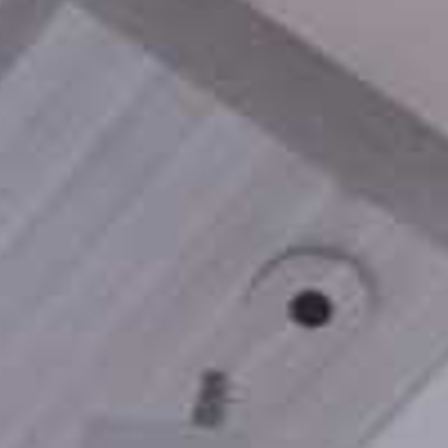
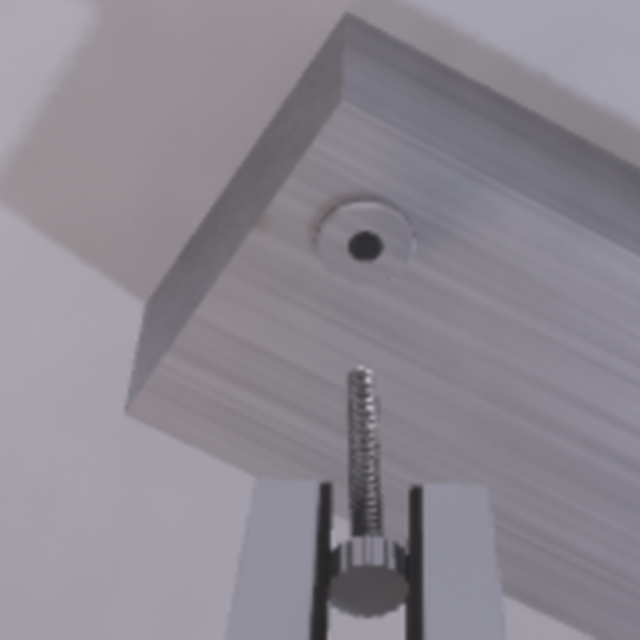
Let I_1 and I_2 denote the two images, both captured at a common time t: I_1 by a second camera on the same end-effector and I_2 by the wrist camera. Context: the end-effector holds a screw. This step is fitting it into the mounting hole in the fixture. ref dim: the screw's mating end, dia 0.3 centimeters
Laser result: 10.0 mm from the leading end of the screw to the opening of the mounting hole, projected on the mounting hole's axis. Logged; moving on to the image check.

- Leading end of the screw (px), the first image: [217, 382]
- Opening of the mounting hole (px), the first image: [311, 309]
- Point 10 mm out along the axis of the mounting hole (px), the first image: [312, 396]
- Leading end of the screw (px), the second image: [361, 376]
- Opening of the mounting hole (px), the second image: [365, 246]
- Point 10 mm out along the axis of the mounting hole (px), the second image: [364, 313]
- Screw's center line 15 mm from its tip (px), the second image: [365, 514]
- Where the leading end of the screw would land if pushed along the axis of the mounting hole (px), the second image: [363, 307]
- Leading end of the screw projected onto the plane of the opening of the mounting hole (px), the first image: [221, 297]
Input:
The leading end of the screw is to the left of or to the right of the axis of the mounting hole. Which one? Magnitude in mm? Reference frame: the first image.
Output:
7 mm left
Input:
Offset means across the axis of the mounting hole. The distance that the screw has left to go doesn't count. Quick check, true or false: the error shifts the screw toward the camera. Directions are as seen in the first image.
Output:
True
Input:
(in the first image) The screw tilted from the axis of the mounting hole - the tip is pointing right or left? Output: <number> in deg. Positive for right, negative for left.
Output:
+8
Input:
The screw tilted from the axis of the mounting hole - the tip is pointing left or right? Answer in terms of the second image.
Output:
Left
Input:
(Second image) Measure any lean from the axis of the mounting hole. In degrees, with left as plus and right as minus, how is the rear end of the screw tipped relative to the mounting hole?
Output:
-2°
